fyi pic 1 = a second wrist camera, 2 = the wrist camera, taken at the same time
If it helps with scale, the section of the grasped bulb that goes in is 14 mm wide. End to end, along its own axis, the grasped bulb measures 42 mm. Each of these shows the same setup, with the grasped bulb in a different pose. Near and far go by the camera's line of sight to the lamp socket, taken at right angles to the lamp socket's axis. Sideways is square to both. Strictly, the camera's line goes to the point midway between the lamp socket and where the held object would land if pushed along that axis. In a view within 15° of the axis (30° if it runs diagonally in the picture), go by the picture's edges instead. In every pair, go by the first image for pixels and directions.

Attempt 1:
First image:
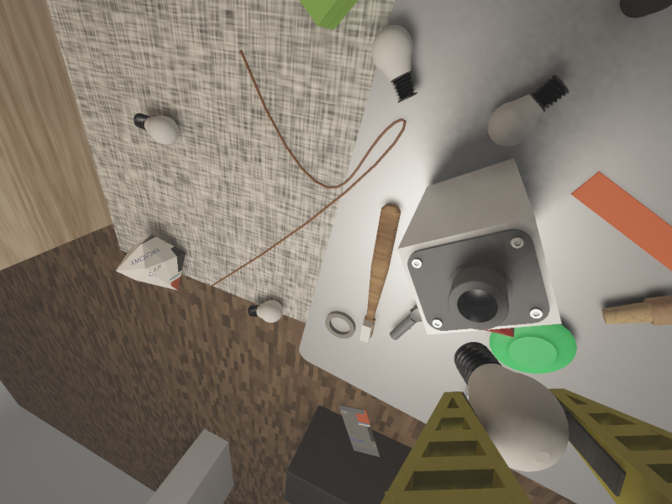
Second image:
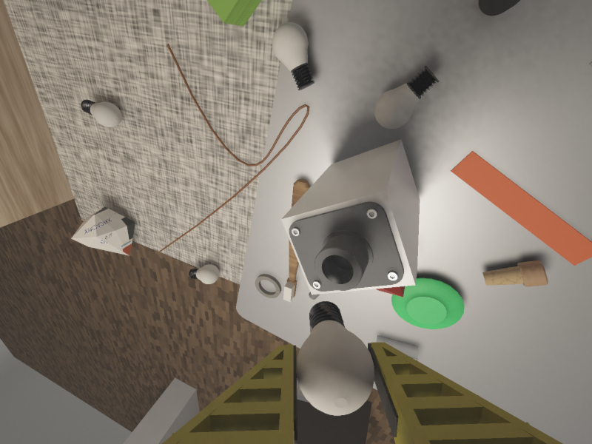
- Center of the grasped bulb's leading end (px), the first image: (471, 356)

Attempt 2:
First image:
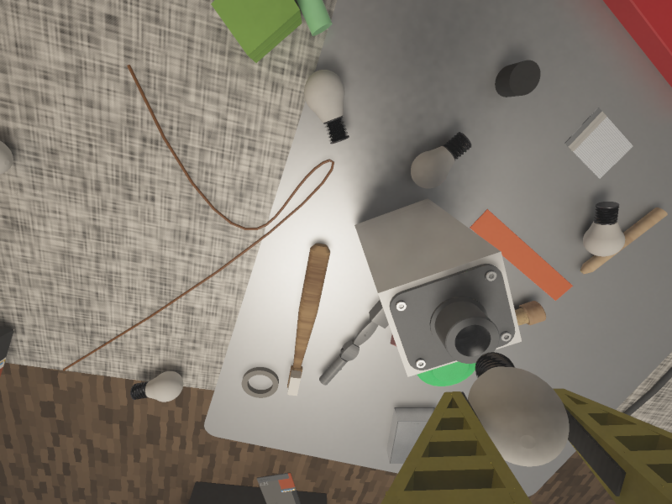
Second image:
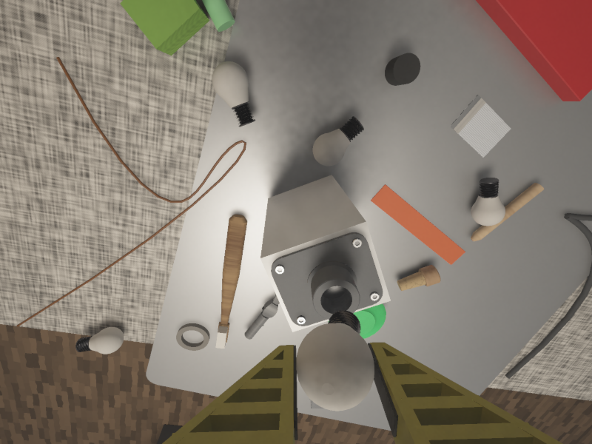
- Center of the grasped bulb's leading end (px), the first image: (494, 368)

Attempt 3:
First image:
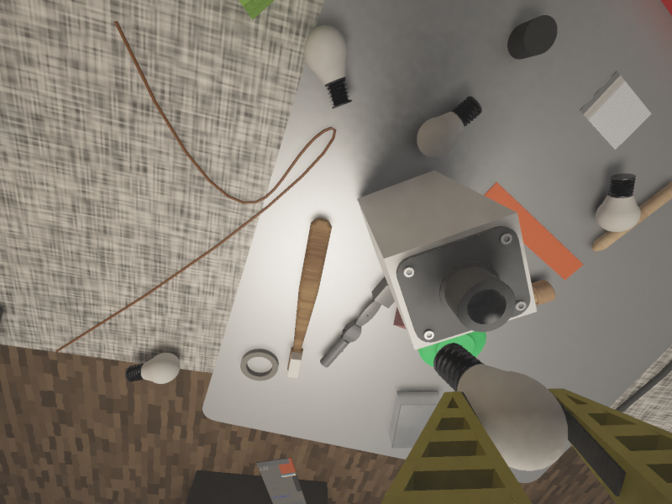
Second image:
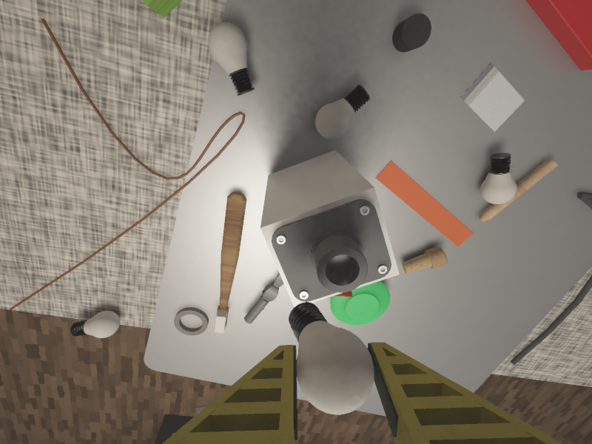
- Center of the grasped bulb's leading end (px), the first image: (448, 358)

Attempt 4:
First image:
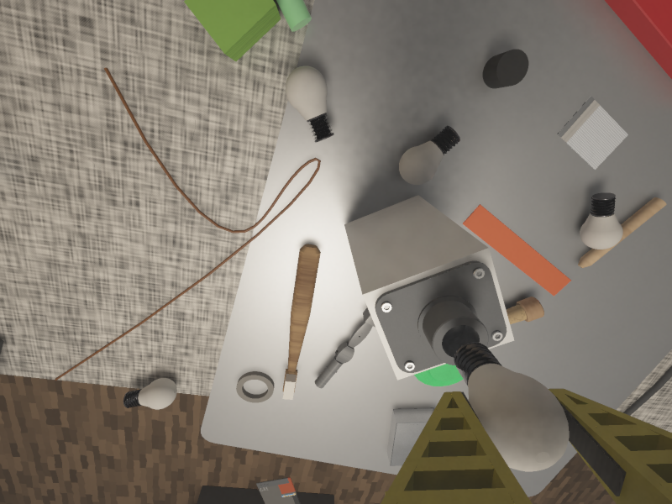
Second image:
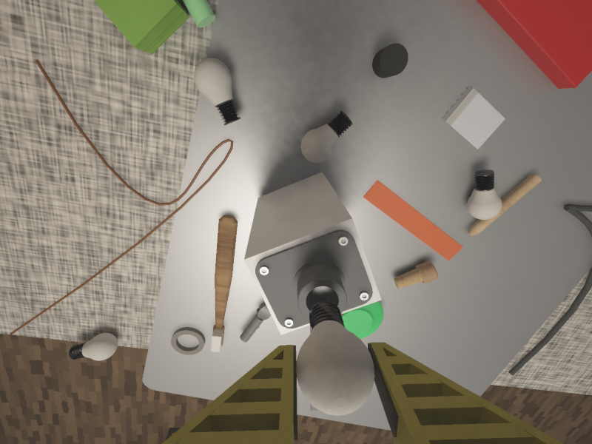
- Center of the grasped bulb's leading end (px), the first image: (471, 356)

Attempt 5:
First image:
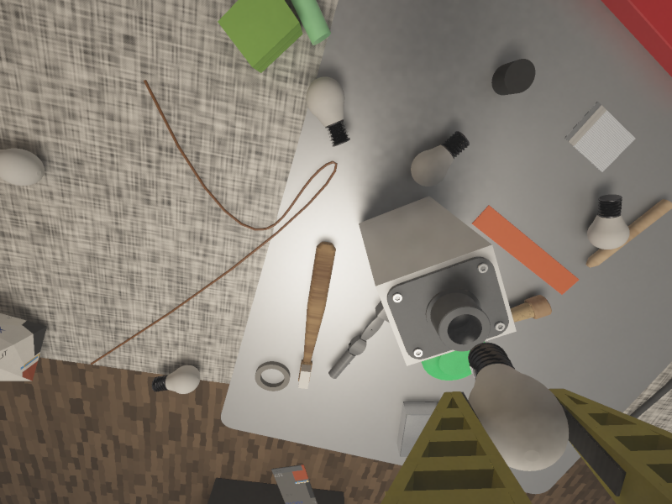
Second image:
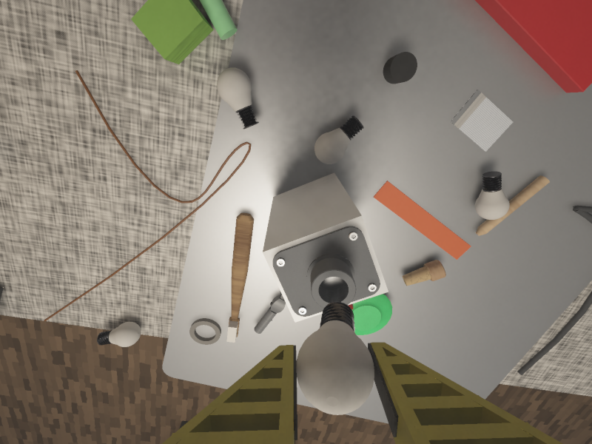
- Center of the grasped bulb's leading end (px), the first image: (486, 357)

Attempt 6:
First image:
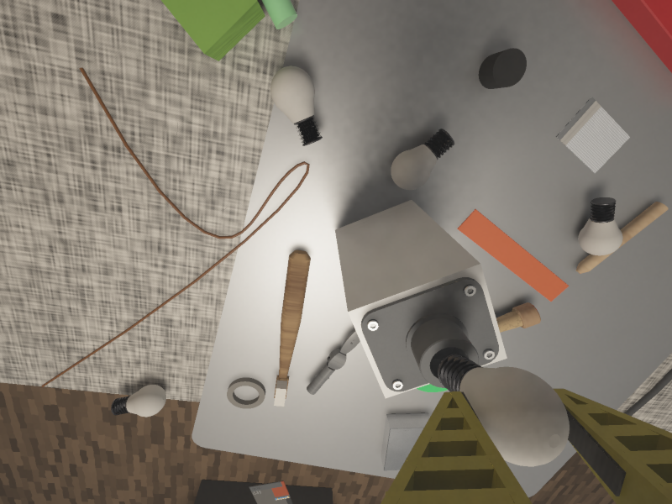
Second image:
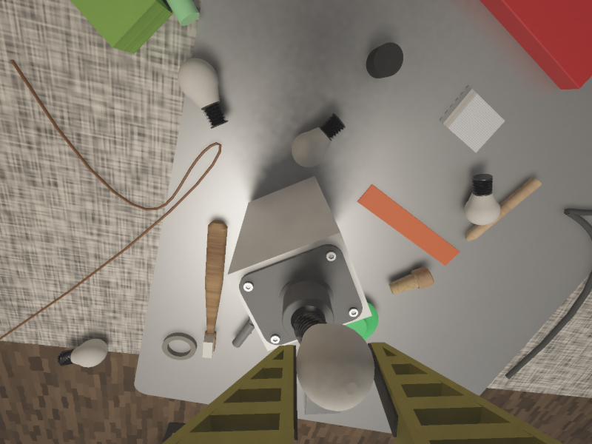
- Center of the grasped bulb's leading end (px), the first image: (452, 370)
